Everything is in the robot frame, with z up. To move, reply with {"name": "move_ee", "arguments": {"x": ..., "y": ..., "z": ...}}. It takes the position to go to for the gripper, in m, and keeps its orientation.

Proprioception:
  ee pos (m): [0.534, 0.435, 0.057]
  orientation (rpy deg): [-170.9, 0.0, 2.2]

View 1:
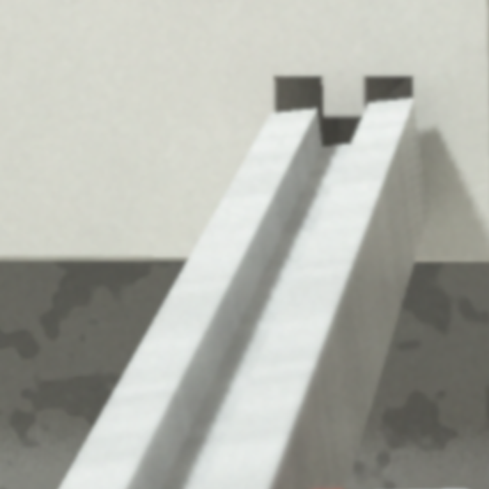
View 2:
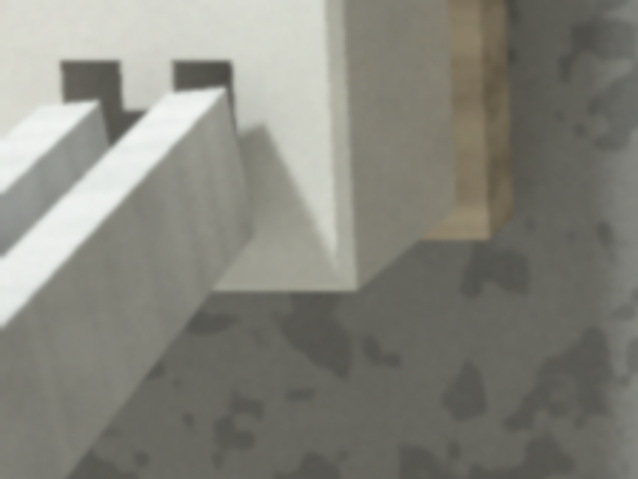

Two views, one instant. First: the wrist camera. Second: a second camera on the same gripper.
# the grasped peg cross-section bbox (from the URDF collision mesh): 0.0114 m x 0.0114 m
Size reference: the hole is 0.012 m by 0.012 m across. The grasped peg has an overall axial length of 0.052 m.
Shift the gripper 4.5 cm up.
{"name": "move_ee", "arguments": {"x": 0.534, "y": 0.435, "z": 0.102}}
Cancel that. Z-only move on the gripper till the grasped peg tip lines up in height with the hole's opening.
{"name": "move_ee", "arguments": {"x": 0.534, "y": 0.435, "z": 0.055}}
